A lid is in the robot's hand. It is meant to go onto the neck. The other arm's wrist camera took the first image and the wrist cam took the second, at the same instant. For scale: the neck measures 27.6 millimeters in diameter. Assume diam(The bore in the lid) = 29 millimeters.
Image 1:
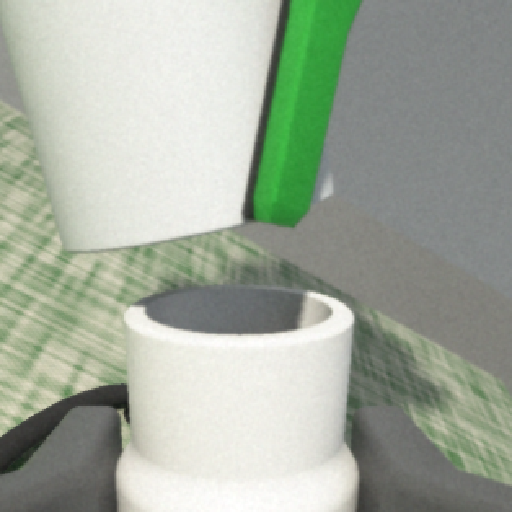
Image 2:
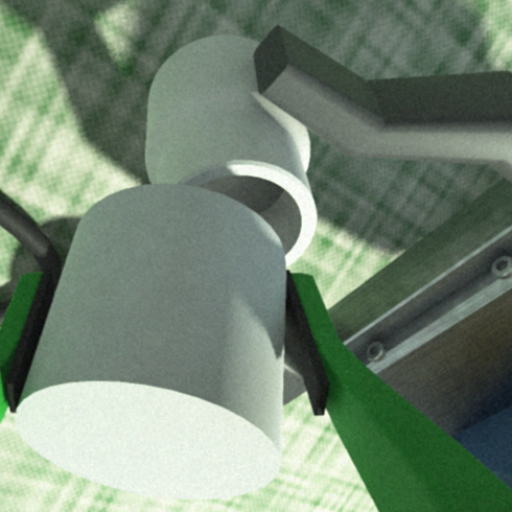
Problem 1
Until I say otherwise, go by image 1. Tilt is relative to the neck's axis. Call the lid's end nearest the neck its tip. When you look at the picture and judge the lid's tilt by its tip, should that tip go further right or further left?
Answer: The tip should go further left.
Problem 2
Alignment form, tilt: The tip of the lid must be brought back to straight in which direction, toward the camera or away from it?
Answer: The tip must be brought back 2.4° away from the camera.
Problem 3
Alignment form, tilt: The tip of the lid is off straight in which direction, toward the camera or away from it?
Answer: The tip is off straight by 2.4° toward the camera.
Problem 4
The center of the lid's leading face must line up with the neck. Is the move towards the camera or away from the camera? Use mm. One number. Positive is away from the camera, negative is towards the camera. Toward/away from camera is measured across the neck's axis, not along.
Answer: -8.6
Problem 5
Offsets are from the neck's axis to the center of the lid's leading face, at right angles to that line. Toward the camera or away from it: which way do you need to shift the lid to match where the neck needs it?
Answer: Toward
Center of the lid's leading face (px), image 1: [197, 220]
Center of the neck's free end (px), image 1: [238, 308]
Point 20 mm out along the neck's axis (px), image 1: [240, 122]
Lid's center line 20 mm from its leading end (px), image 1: [161, 37]
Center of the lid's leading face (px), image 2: [178, 259]
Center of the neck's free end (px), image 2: [235, 228]
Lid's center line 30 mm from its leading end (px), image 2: [146, 437]
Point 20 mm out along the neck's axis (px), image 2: [246, 316]
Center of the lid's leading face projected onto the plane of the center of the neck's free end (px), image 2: [177, 224]
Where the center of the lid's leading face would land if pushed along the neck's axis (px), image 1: [198, 292]
